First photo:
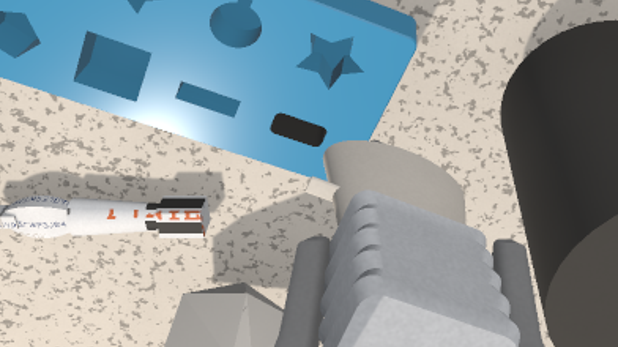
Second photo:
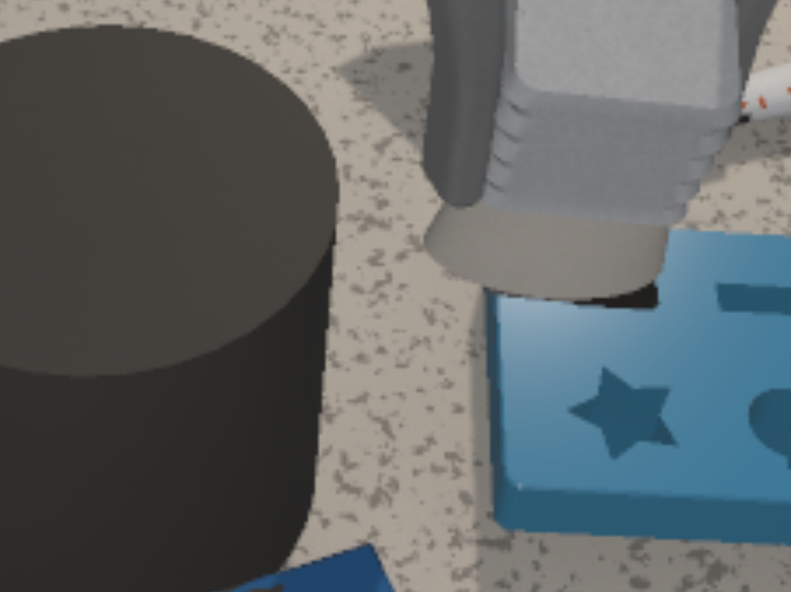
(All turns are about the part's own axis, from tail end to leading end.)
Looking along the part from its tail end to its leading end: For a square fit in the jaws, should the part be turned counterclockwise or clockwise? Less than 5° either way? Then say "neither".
Counterclockwise

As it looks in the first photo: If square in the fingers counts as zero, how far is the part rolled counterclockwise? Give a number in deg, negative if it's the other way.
-24

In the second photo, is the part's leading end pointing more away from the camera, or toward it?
Away

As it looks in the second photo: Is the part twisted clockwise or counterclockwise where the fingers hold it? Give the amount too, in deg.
Clockwise, 24°

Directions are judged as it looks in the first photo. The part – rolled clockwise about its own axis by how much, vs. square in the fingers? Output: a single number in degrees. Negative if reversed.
24
